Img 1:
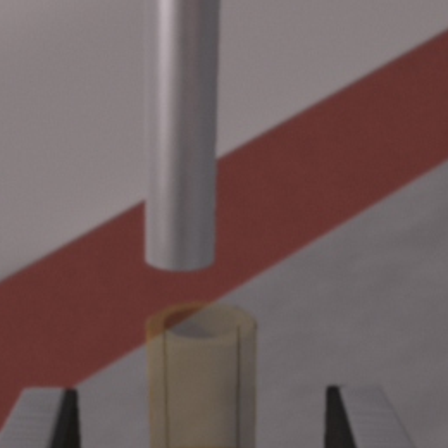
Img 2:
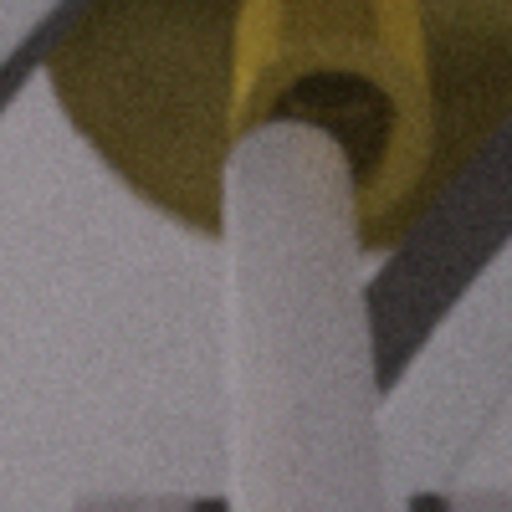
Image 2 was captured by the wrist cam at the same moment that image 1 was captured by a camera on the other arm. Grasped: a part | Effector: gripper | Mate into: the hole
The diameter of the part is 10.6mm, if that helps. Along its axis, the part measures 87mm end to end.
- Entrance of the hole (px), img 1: (201, 322)
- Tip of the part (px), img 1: (179, 258)
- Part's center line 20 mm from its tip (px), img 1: (181, 131)
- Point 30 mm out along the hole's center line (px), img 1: (199, 140)
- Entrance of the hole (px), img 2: (333, 133)
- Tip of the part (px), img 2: (287, 180)
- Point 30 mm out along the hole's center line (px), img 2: (337, 261)
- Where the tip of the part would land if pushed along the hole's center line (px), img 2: (287, 132)
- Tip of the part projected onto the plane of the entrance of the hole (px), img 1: (180, 328)
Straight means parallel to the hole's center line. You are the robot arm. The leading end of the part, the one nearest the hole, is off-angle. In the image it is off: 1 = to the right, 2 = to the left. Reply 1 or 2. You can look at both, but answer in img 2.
2
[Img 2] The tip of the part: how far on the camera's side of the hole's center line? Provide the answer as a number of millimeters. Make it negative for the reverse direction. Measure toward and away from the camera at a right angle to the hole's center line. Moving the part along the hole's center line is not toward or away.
0.1
